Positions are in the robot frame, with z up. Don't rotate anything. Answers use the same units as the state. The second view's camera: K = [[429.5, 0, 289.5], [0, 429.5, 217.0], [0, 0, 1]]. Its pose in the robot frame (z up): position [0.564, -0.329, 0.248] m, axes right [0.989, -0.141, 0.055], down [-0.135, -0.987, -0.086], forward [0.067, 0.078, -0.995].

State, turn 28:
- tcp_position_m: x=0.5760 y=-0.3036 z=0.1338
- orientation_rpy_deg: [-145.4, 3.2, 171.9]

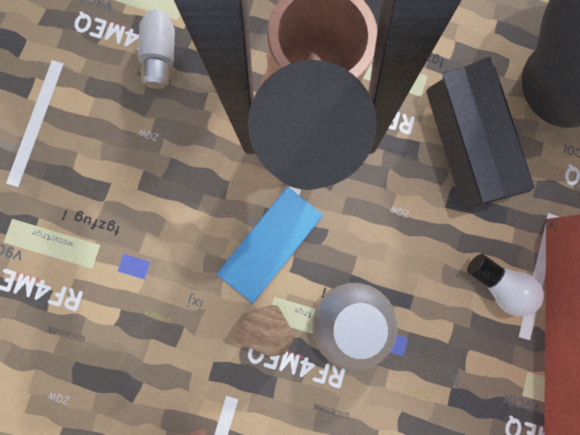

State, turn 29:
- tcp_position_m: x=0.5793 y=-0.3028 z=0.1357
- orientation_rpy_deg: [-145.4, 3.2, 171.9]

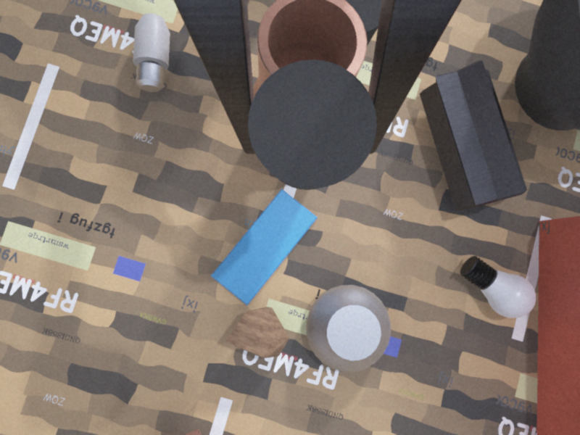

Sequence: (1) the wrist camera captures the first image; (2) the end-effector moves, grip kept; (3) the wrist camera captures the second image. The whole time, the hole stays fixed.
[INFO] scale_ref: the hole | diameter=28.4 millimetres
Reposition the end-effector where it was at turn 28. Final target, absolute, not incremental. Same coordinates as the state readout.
x=0.5760 y=-0.3036 z=0.1338

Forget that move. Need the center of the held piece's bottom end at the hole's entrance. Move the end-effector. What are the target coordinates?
x=0.5865 y=-0.2684 z=0.1309

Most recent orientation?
[-145.4, 3.2, 171.9]
